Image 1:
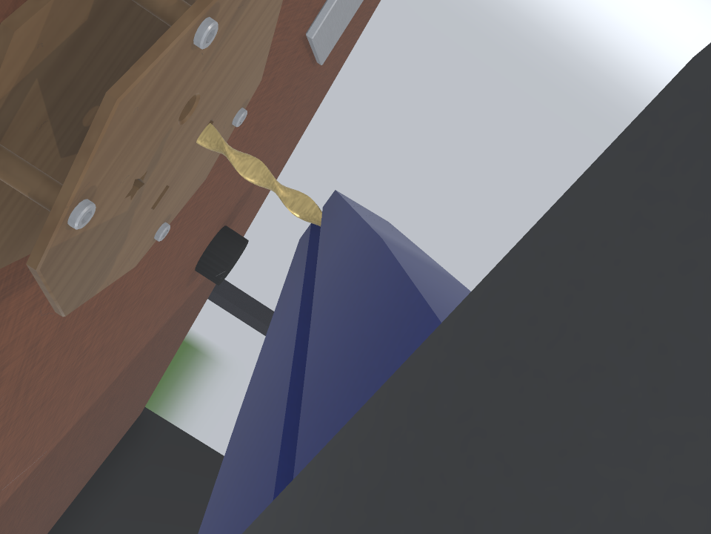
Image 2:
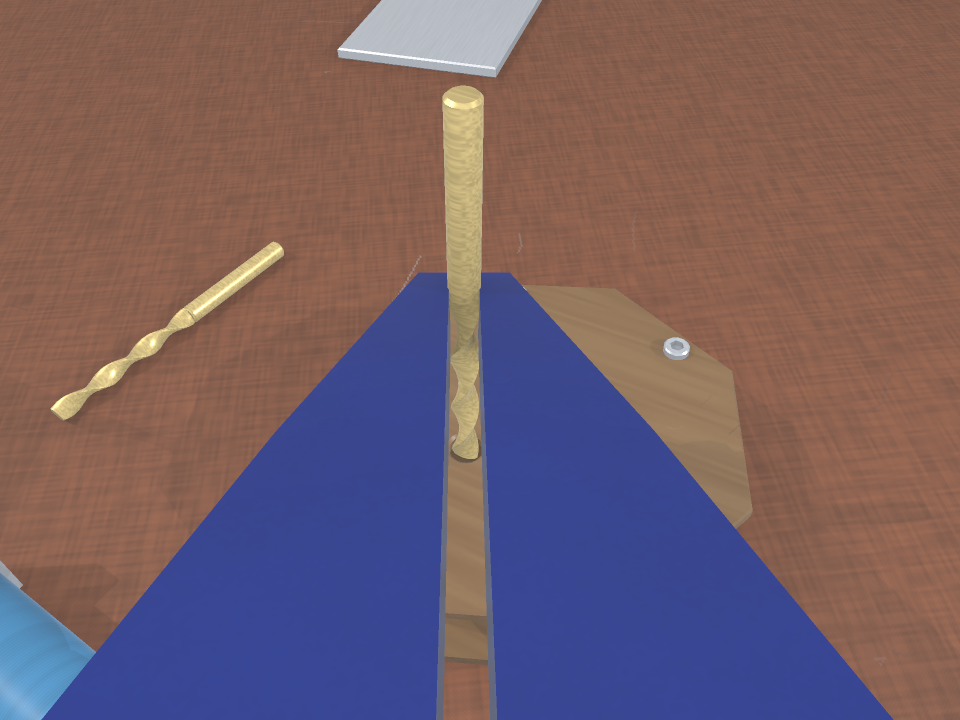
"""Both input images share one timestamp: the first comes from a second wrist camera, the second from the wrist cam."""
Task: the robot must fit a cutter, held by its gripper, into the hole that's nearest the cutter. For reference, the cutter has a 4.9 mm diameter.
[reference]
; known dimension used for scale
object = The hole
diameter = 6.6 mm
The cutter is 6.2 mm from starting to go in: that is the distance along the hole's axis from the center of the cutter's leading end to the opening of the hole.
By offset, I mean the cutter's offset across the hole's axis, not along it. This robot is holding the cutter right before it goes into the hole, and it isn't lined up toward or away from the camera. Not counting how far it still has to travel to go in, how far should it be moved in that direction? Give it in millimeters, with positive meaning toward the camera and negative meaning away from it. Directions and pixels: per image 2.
-6.0 mm

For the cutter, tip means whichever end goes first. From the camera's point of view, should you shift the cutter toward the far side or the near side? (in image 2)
The far side
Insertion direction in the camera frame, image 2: [0.03, 0.68, 0.73]
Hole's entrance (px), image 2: (466, 447)
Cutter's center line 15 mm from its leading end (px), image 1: (264, 178)
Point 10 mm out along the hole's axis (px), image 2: (463, 414)
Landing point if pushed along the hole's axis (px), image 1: (176, 114)
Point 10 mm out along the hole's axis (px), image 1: (230, 136)
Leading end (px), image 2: (465, 452)

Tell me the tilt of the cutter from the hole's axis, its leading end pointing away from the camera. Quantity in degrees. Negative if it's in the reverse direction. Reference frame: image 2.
1
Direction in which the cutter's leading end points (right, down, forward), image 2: [-0.01, 0.66, 0.75]
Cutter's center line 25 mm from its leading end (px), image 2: (464, 362)
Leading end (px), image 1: (203, 132)
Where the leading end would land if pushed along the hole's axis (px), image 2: (466, 472)

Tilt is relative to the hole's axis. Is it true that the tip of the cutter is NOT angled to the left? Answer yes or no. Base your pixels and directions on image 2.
no

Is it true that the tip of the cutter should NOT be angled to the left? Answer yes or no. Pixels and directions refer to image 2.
yes
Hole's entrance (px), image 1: (189, 109)

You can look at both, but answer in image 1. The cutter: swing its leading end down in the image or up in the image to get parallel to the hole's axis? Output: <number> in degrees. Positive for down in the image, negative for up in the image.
3

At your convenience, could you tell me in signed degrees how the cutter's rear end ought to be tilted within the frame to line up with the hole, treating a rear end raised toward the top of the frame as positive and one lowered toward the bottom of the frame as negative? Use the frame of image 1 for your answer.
+3°

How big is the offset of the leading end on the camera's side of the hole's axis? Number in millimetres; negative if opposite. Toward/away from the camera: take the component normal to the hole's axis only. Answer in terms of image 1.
5.5
